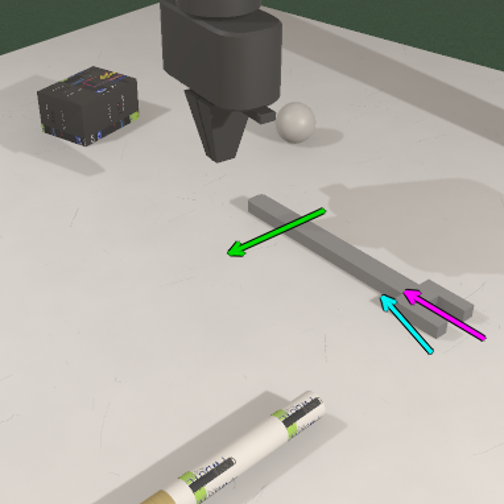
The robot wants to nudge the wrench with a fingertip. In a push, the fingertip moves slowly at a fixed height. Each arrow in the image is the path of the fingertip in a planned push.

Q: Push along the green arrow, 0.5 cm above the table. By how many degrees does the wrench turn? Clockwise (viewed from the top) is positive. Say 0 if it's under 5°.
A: -36

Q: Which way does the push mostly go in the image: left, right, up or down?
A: left

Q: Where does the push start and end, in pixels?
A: From (322, 210) to (230, 252)
